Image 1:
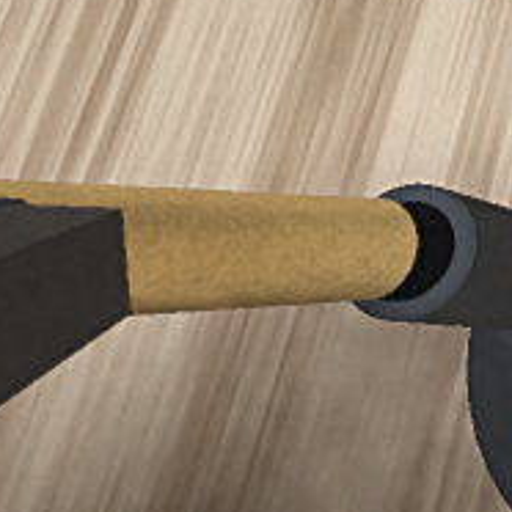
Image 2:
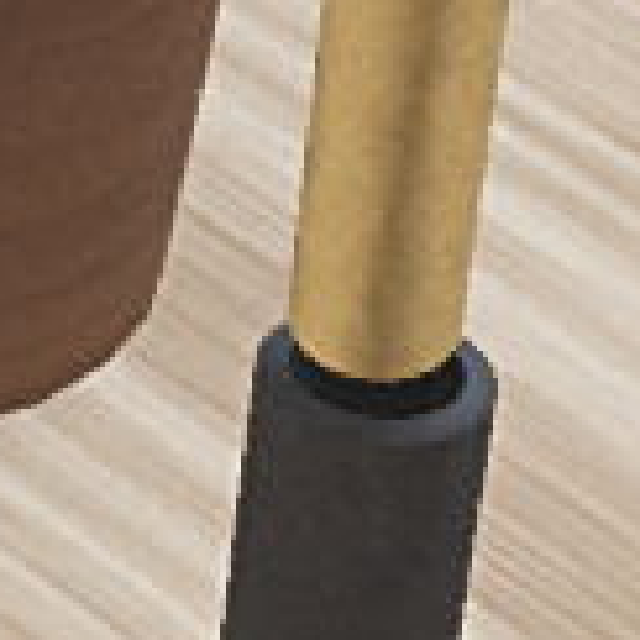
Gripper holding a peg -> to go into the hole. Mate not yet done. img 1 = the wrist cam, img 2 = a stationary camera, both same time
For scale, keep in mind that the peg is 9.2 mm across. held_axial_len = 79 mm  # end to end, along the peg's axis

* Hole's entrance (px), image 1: (405, 250)
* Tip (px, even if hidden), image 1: (381, 248)
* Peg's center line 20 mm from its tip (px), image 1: (193, 250)
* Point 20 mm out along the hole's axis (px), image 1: (270, 225)
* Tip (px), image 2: (372, 335)
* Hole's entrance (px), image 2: (377, 368)
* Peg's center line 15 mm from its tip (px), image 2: (400, 117)
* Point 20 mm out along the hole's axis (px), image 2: (424, 32)
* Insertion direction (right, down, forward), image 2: [-0.11, 0.73, 0.67]
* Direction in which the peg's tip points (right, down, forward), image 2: [-0.08, 0.59, 0.80]
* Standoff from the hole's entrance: 2.4 mm
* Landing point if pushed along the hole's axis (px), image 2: (367, 374)
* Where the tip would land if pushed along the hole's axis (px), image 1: (395, 251)

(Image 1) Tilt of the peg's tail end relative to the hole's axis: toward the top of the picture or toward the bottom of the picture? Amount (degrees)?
Down, 7 degrees

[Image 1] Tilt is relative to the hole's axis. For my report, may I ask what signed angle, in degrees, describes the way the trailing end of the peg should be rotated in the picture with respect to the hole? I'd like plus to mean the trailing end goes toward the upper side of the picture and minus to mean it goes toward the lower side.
+7°

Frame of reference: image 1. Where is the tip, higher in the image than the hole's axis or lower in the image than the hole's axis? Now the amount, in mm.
Lower, 0.2 mm

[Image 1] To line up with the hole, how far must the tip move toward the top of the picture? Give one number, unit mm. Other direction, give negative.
0.2

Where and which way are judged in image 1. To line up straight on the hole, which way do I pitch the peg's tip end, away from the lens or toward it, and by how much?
Away from the lens, 8°

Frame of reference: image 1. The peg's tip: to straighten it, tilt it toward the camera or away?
Away, by 8°.

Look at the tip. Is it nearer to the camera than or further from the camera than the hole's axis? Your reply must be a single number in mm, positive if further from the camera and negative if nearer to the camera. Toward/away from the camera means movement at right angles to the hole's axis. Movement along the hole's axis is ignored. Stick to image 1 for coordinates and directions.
0.9

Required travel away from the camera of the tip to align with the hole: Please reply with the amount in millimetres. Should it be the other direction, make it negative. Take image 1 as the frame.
-0.9
